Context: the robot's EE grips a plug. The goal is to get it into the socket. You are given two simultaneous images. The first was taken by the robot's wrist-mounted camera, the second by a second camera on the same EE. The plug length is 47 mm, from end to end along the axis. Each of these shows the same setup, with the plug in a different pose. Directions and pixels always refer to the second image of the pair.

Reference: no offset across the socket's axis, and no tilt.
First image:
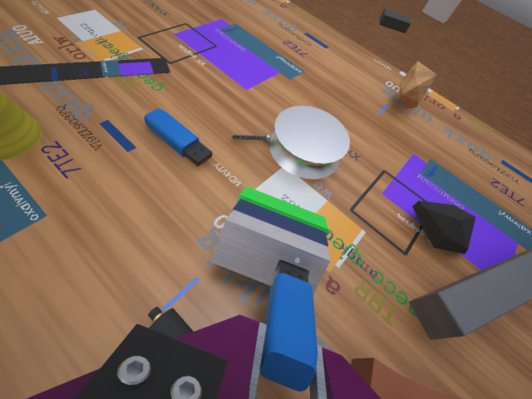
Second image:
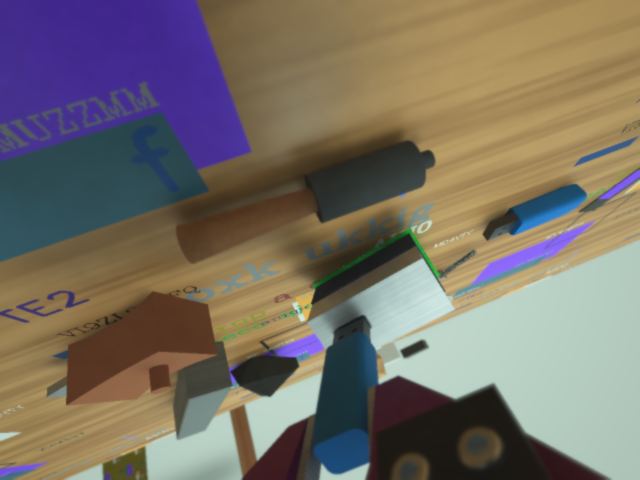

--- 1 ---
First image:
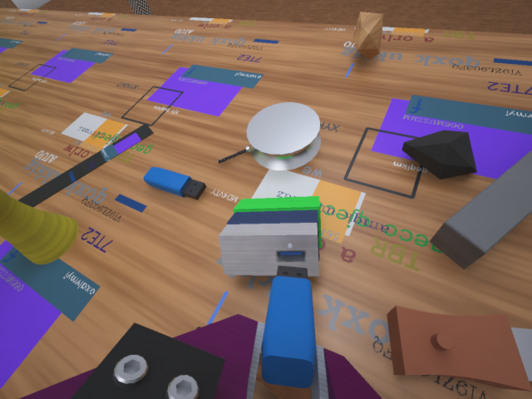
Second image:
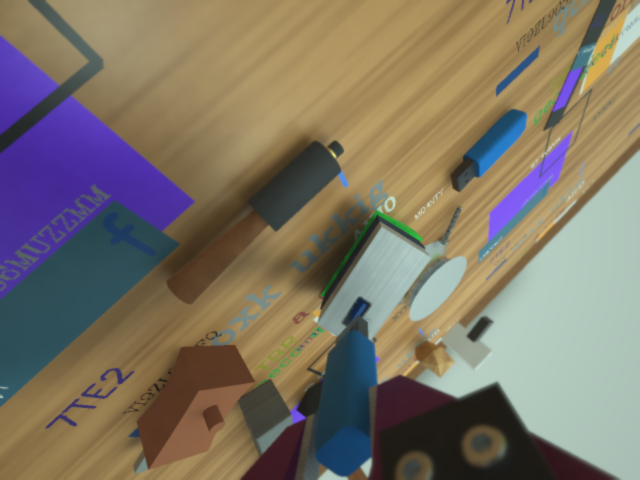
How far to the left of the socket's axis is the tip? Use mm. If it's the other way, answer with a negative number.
1.3

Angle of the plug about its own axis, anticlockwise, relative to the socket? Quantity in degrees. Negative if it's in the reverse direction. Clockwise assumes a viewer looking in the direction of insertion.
-7

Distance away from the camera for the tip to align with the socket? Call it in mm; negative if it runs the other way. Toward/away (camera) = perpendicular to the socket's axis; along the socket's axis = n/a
-0.9

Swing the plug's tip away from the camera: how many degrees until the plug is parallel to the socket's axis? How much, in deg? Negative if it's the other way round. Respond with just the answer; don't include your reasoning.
4

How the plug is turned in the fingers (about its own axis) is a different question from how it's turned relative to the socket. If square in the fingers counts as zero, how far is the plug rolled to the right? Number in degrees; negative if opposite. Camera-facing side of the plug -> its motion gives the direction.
-18
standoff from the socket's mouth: 11.1 mm
